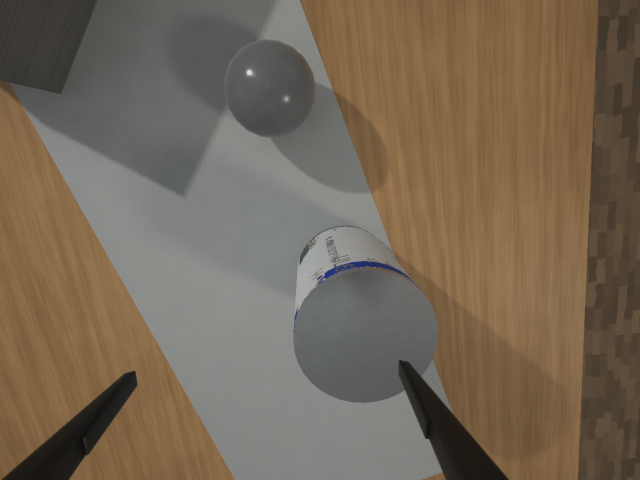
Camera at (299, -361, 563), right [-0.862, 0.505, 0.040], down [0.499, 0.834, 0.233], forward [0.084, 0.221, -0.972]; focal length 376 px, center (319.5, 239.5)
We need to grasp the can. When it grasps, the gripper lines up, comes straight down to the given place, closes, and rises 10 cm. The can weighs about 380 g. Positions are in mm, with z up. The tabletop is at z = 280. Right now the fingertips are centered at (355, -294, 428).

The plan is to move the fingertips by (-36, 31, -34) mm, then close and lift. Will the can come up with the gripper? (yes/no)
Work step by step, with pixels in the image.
Open fingertips: (265, 349) and (472, 341)
Their height above the table: 114 mm
Way in: clear.
Between the pads: nothing. They close 4 mm short of it.
Answer: no

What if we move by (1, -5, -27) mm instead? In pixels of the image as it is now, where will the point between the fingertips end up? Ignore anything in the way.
(267, 332)

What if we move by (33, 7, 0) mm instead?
(208, 422)

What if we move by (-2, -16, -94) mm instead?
(272, 266)
